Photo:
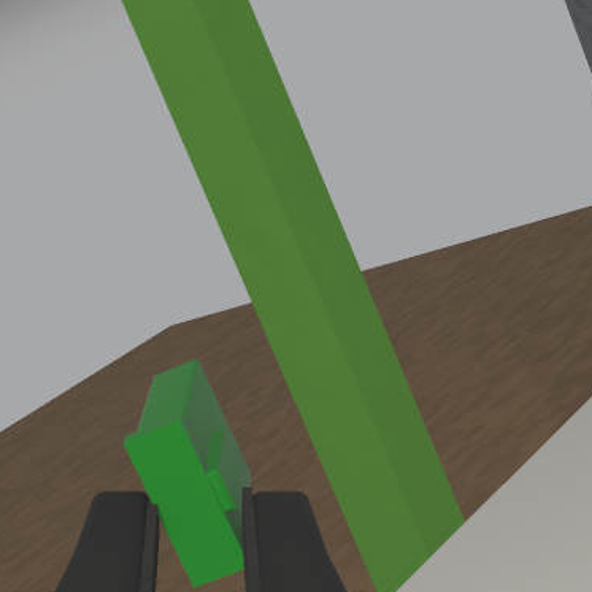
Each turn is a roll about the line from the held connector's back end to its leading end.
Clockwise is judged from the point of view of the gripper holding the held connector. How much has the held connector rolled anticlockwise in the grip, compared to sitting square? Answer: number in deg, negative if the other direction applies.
24
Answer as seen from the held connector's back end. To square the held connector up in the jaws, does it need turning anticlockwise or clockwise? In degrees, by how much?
24 deg clockwise
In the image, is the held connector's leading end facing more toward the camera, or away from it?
Away
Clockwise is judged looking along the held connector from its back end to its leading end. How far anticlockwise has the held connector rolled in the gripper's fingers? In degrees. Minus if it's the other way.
24
